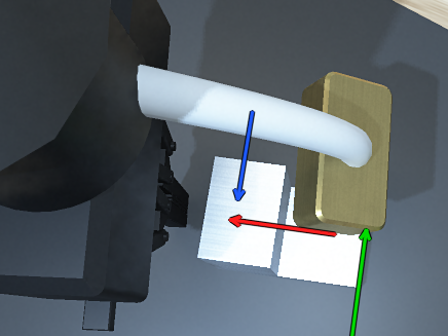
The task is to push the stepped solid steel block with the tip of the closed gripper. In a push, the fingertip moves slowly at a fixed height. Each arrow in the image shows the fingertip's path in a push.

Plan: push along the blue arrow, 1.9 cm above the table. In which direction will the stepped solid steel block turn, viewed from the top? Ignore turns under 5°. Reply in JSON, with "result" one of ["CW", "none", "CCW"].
{"result": "CCW"}
